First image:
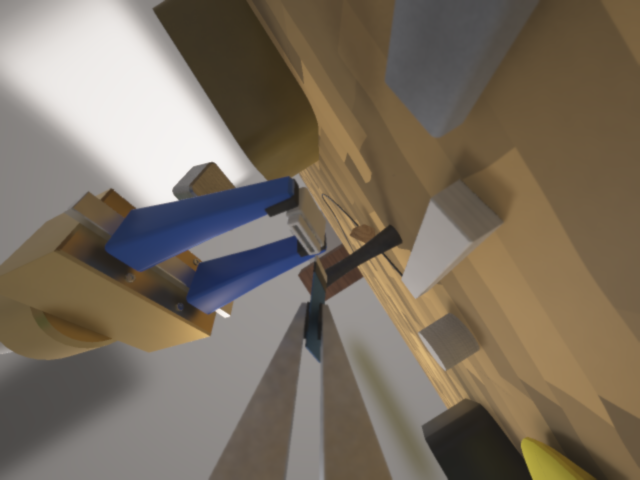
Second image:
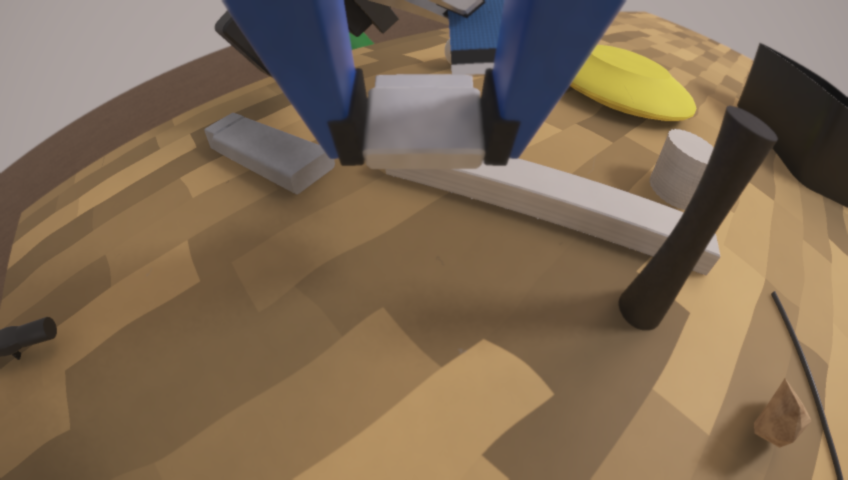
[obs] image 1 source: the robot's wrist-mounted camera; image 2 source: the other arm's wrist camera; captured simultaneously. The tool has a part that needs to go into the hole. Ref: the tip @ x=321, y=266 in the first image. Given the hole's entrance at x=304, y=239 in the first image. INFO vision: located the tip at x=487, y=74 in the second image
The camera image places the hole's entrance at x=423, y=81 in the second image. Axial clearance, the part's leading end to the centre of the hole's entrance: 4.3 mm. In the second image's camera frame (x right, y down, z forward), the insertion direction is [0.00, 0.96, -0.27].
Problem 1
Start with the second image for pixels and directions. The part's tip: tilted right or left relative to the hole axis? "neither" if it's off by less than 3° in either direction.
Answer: neither
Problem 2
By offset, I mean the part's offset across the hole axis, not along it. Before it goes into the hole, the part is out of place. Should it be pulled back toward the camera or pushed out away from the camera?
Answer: Pulled back
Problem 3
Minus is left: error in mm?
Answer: 17.0 mm
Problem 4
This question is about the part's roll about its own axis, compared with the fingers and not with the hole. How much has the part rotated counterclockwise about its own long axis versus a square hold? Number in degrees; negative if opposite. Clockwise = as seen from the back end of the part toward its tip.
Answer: 19
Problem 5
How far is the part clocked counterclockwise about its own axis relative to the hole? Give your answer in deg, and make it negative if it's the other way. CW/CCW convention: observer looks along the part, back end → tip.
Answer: -8
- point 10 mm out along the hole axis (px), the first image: x=301, y=256
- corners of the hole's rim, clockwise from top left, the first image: x=292, y=226, x=296, y=225, x=315, y=251, x=311, y=252
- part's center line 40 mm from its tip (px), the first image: x=314, y=345
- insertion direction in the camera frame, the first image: [0.08, -0.75, 0.66]
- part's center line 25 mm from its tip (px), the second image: x=479, y=17
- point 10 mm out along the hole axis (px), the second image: x=423, y=54
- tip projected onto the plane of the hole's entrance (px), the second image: x=489, y=86
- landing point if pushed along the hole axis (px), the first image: x=322, y=259
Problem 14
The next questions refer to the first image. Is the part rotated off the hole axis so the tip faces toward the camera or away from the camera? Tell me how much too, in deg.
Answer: 0°
